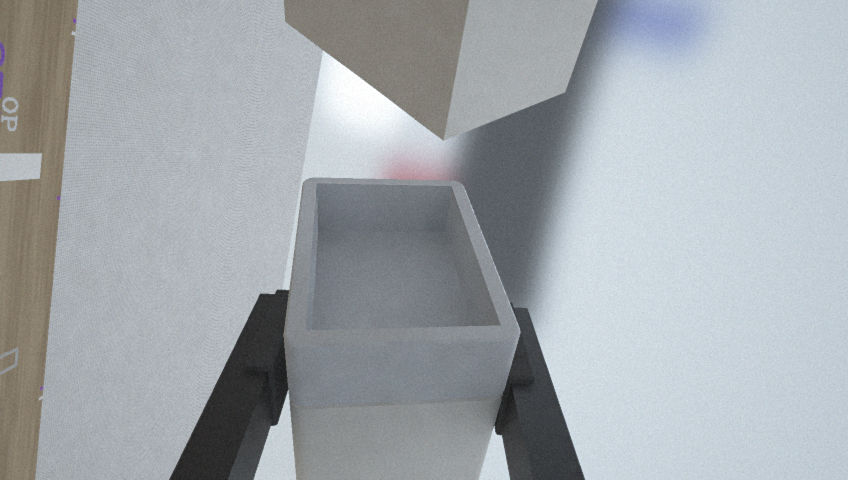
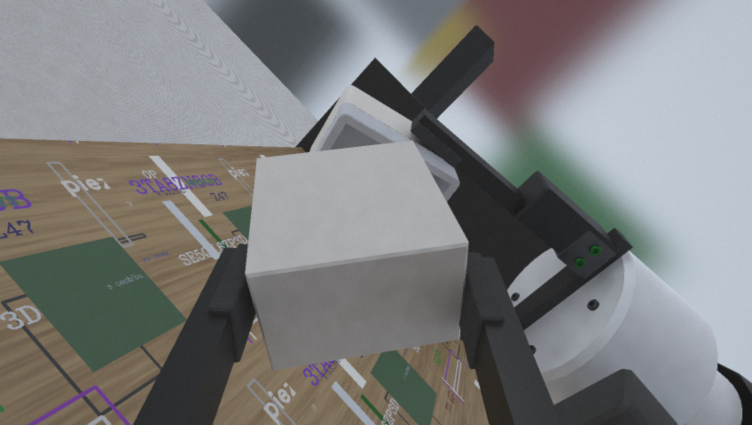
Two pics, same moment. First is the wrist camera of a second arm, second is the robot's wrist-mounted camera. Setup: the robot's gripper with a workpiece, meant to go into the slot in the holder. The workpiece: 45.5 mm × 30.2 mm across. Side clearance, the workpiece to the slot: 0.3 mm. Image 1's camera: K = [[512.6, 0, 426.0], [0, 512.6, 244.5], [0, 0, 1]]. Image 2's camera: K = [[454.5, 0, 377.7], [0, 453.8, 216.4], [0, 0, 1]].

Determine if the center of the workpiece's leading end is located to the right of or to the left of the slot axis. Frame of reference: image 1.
Right

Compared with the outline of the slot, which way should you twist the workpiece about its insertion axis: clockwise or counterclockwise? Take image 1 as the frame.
Twist it clockwise.

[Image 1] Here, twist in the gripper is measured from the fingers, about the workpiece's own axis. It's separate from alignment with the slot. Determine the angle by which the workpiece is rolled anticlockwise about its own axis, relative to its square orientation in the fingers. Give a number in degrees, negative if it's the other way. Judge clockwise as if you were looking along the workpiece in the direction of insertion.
6

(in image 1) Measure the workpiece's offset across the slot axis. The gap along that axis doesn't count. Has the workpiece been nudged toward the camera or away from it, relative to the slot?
Away from it

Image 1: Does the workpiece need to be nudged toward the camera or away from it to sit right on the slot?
Toward it

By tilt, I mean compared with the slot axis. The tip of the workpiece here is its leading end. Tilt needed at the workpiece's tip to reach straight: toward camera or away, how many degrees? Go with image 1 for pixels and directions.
Toward, 10°

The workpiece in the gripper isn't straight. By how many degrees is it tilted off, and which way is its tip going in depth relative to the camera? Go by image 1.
10°, tip away from the camera

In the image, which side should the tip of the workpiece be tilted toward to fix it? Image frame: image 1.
Right

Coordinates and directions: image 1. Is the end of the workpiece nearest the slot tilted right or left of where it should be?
left
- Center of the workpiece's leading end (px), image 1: (420, 58)
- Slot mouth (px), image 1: (393, 242)
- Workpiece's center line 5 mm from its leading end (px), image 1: (424, 32)
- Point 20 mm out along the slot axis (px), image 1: (401, 147)
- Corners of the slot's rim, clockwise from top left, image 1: (316, 183), (451, 186), (500, 325), (305, 330)
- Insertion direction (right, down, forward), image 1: [-0.10, 0.81, 0.57]
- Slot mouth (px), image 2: (378, 187)
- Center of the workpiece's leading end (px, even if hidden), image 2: (340, 192)
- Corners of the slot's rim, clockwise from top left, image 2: (346, 123), (451, 184), (406, 242), (306, 189)
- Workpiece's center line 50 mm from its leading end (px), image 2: (364, 308)
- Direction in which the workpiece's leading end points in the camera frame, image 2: [-0.17, -0.56, 0.81]
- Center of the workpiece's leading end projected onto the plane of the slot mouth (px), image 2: (345, 155)
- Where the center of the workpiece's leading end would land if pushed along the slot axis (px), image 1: (408, 198)
